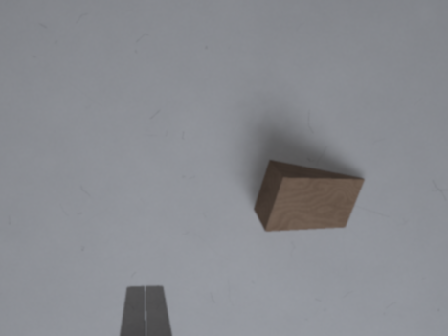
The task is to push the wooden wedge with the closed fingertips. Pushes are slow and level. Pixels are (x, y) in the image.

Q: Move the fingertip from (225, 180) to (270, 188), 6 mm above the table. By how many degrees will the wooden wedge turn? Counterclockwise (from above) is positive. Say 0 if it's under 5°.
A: 0
